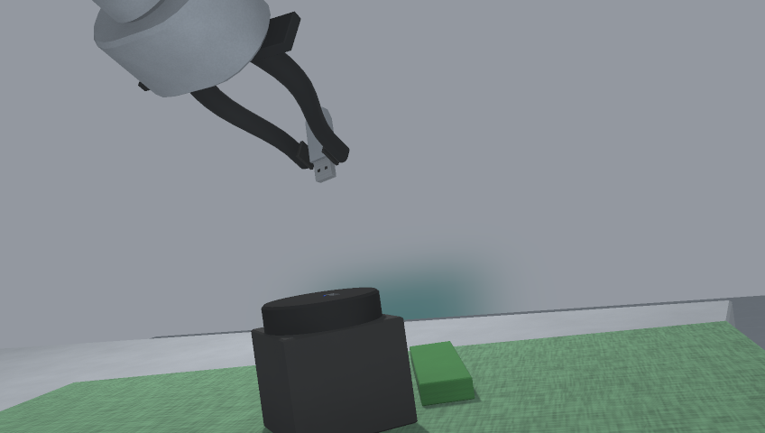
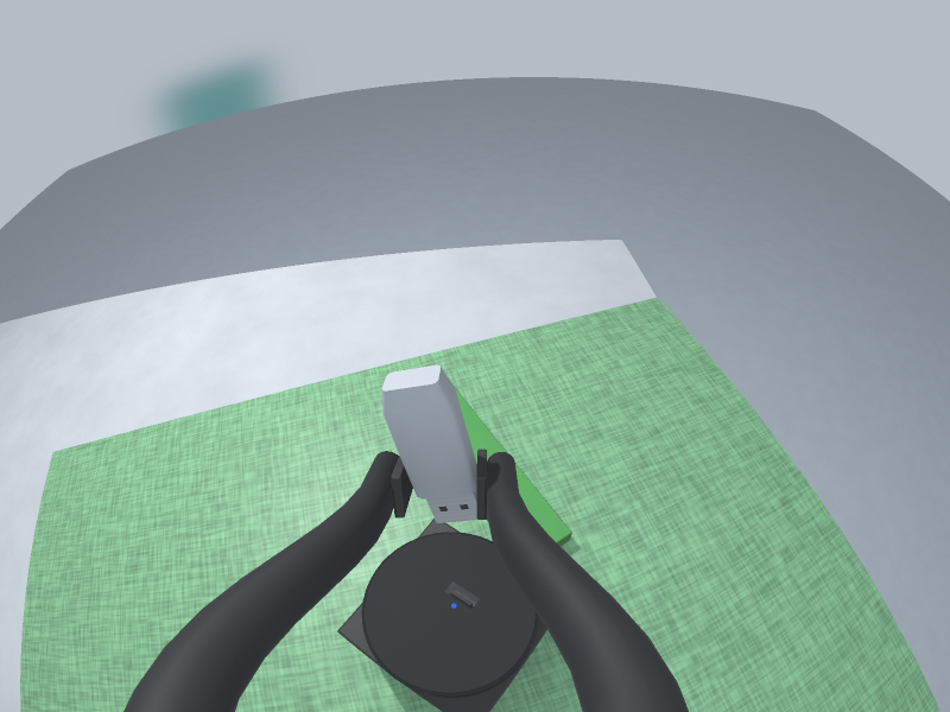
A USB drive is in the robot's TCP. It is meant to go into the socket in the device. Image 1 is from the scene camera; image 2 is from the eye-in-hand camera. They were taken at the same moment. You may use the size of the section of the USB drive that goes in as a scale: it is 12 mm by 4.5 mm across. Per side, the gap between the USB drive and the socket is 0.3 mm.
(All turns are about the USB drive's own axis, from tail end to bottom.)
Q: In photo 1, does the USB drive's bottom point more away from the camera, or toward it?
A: Toward
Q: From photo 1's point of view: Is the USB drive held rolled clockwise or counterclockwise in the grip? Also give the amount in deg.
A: 1° counterclockwise
